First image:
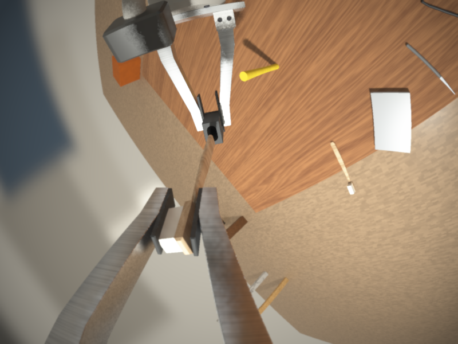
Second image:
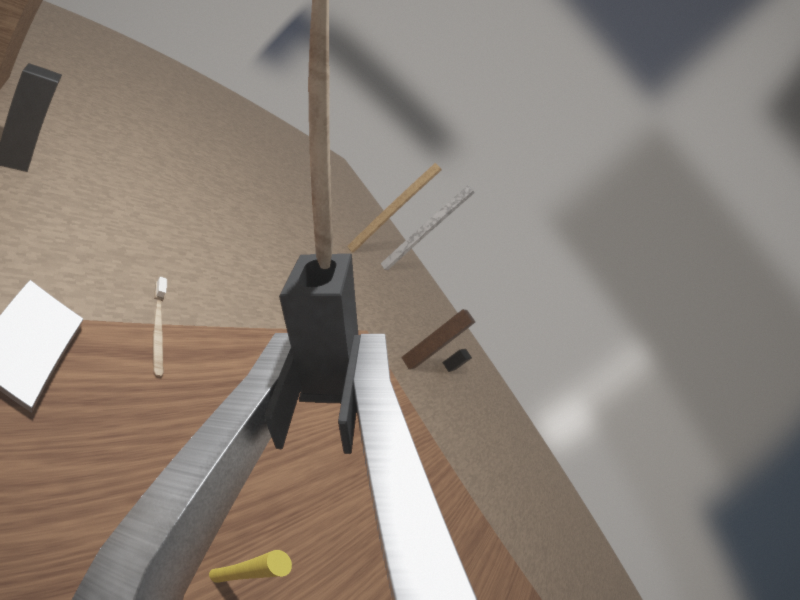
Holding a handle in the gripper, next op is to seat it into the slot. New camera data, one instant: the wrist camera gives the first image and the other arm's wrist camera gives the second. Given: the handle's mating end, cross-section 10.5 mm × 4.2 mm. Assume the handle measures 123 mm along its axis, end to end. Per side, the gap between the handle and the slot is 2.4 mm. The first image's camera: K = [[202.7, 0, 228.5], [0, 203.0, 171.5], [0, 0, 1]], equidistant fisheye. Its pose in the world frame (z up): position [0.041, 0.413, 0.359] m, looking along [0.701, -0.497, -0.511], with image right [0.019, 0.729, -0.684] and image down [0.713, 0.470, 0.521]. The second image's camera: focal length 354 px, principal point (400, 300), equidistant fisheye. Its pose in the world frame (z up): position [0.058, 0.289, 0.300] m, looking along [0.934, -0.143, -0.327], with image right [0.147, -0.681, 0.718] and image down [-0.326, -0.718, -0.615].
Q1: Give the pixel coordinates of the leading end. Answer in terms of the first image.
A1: (212, 138)
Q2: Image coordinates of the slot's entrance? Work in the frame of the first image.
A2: (212, 133)
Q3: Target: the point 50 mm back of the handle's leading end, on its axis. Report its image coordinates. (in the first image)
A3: (204, 164)
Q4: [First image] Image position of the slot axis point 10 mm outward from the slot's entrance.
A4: (211, 137)
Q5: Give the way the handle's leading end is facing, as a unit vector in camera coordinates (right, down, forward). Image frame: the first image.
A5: [0.03, -0.50, 0.86]
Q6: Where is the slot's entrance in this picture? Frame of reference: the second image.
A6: (317, 271)
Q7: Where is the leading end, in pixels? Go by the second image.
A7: (325, 263)
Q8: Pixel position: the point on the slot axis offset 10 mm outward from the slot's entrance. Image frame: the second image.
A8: (313, 237)
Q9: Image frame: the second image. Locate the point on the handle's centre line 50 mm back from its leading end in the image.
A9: (319, 72)
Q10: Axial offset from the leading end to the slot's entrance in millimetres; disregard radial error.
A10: 0.2 mm
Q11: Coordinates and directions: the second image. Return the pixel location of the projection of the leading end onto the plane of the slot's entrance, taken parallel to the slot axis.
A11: (325, 264)
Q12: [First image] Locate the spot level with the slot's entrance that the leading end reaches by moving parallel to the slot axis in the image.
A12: (212, 138)
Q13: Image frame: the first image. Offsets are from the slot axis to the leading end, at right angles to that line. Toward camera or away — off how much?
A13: 4.5 mm away from the camera.
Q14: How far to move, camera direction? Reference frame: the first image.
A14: 4.5 mm toward the camera.
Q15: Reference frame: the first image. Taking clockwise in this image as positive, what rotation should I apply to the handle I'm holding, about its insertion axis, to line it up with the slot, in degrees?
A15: +6°
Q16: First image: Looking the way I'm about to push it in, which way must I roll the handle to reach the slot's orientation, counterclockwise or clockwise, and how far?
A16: Clockwise, 6°.
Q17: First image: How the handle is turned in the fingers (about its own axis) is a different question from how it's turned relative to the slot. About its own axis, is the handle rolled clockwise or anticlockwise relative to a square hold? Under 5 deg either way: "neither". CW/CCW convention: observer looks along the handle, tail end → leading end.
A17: Anticlockwise
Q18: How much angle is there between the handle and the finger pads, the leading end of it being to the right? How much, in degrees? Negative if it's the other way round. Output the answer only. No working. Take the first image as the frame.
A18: 3
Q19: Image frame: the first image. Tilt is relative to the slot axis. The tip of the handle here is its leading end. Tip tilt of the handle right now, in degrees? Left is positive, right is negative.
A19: -2°
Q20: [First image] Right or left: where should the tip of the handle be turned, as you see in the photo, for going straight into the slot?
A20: left
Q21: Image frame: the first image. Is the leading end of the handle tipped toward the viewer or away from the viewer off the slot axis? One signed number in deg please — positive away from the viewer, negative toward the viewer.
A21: -1
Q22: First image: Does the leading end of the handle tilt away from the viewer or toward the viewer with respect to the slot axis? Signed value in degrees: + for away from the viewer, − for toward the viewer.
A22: -1
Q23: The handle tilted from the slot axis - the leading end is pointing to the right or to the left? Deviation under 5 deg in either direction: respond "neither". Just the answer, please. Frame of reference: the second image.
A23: neither
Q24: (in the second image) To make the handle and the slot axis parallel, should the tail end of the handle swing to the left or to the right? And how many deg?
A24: Left, 2 deg
